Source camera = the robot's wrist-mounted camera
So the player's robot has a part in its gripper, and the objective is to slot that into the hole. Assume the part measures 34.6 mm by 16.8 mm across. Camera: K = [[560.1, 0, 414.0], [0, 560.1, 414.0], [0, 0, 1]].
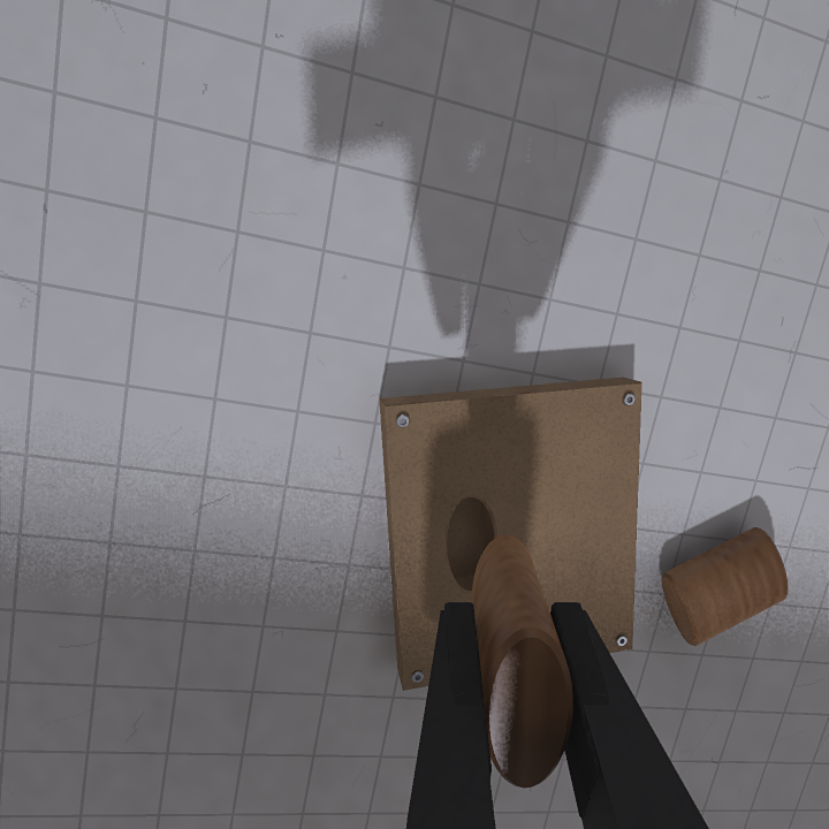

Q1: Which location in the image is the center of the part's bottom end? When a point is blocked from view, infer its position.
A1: (503, 594)

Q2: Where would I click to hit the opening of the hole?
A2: (471, 546)

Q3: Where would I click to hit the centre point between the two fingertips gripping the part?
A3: (509, 628)

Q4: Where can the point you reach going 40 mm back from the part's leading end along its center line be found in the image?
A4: (525, 702)

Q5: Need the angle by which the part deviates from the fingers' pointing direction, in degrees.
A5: 20°

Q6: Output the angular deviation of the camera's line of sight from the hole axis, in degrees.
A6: 30°

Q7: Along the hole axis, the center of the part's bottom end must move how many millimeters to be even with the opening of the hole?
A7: 45 mm

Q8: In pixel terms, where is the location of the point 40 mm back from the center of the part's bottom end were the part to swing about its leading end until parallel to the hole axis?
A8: (575, 700)

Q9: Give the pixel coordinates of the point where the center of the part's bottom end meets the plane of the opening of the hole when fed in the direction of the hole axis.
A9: (457, 526)

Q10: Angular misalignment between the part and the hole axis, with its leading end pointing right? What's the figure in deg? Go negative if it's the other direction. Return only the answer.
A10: +14

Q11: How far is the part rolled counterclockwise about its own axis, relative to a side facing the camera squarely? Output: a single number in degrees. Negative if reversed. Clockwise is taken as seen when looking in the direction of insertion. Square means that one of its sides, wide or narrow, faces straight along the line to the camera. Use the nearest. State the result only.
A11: -12

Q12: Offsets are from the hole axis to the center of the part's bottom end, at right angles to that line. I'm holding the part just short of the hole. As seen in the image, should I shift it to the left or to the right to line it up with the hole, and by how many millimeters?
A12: To the right, 5 mm

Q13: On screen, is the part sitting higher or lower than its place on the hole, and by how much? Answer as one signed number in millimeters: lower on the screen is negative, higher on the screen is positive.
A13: +8 mm

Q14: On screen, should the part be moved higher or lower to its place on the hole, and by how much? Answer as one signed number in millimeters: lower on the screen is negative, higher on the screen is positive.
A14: -8 mm

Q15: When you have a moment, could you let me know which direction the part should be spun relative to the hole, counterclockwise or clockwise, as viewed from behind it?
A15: Counterclockwise
